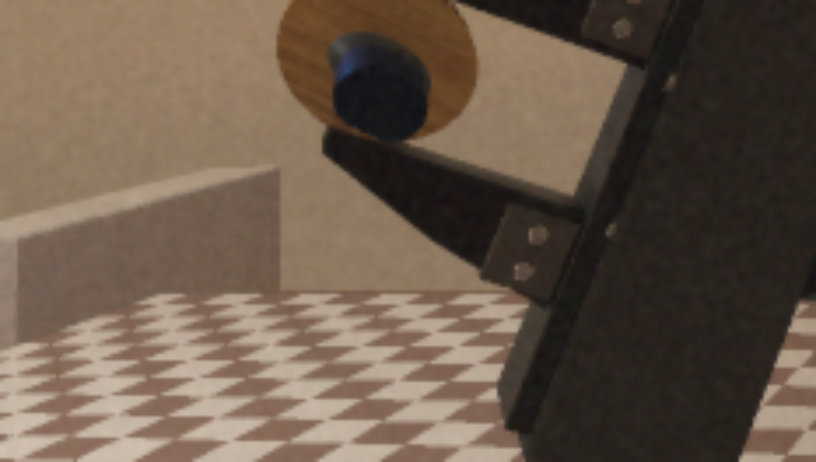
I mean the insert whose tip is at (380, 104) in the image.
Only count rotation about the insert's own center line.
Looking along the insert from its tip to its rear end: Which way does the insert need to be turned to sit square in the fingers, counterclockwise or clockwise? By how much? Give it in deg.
8° counterclockwise
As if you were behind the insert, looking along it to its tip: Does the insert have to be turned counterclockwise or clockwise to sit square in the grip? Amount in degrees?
8° clockwise
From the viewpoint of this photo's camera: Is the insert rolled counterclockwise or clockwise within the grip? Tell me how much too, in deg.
8° clockwise
